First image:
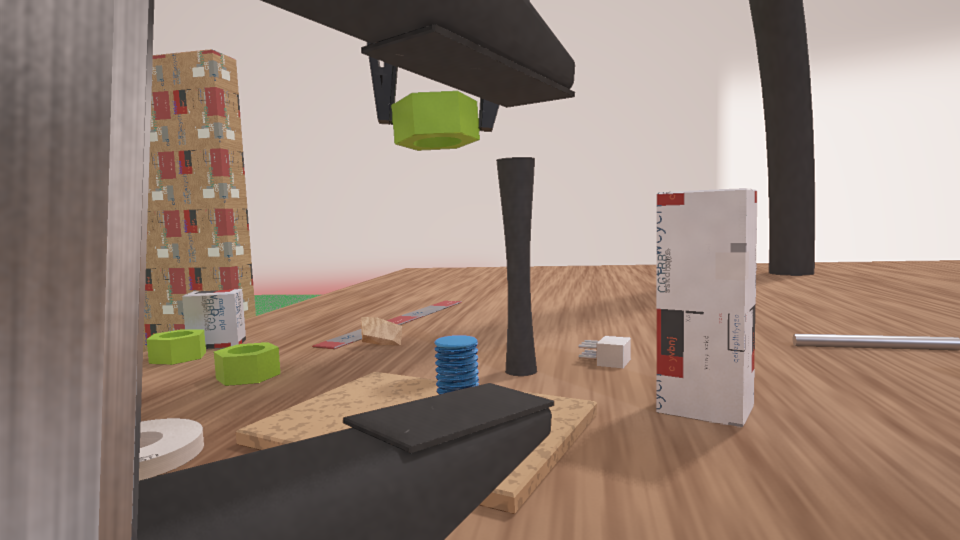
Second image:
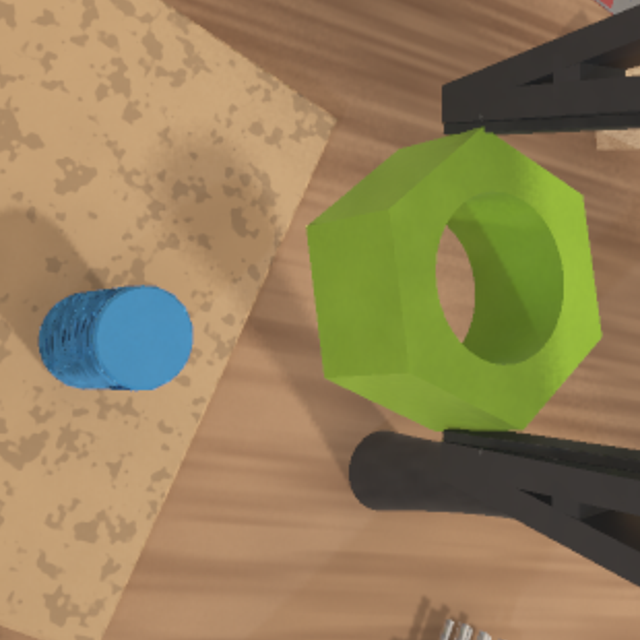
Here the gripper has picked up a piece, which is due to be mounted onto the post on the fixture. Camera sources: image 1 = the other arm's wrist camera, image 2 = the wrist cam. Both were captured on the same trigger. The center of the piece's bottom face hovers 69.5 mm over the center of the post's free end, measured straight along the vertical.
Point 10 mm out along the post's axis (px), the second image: [173, 336]
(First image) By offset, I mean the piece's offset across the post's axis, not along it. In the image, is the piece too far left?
Yes
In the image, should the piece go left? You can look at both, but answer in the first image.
No
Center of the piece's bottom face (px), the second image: [414, 289]
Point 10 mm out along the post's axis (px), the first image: [454, 312]
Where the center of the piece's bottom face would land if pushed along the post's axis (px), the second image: [148, 311]
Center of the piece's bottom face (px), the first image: [437, 142]
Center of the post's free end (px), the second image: [145, 337]
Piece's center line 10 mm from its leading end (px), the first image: [435, 113]
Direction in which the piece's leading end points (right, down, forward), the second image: [-0.67, 0.14, 0.73]
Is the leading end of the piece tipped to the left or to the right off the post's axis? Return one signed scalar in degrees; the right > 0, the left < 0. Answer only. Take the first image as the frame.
2
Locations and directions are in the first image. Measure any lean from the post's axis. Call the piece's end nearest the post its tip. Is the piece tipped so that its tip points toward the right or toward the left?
Its tip points toward the right.
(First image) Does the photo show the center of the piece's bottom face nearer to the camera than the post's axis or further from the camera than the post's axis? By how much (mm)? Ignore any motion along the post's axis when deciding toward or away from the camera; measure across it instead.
0.7 mm further
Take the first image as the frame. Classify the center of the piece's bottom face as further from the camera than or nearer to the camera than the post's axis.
Further
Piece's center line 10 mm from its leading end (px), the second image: [478, 280]
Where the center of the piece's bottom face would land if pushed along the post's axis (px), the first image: [445, 340]
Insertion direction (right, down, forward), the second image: [-0.62, 0.10, 0.78]
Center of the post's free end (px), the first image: [455, 339]
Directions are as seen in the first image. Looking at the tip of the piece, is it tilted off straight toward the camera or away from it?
Toward
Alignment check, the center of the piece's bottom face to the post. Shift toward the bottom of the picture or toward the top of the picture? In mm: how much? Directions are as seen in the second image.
3.7 mm down
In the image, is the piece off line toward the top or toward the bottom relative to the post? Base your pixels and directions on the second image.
Toward the top
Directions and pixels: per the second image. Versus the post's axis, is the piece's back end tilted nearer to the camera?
No
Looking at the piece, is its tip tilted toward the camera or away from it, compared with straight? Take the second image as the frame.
toward
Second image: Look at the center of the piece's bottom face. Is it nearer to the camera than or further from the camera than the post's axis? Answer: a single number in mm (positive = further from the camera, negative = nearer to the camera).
0.6
